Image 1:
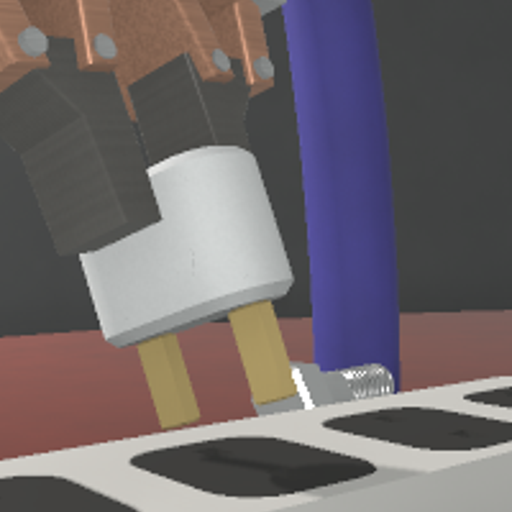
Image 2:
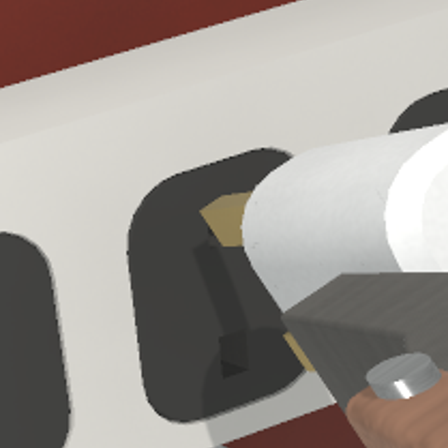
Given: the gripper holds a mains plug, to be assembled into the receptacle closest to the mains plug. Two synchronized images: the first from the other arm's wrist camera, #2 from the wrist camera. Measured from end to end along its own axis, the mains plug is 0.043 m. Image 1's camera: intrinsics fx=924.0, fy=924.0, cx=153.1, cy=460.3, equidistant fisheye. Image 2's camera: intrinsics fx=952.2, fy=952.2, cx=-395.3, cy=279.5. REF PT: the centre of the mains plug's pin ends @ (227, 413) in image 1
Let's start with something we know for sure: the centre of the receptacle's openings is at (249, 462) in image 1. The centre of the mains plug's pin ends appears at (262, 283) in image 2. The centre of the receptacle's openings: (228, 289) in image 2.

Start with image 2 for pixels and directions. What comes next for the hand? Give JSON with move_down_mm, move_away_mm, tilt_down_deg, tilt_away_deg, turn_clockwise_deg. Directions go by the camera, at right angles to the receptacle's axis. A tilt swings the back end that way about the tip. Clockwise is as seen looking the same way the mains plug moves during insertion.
{"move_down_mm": 2.1, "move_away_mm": 3.4, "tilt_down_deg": 9, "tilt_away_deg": 14, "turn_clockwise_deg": 18}
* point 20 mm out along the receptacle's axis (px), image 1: (246, 348)
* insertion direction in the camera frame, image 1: [0.05, 0.97, 0.23]
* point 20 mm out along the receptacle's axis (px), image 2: (348, 320)
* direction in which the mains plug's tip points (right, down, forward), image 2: [0.00, 0.00, 1.00]
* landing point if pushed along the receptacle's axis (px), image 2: (215, 272)
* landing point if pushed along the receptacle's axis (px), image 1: (229, 460)
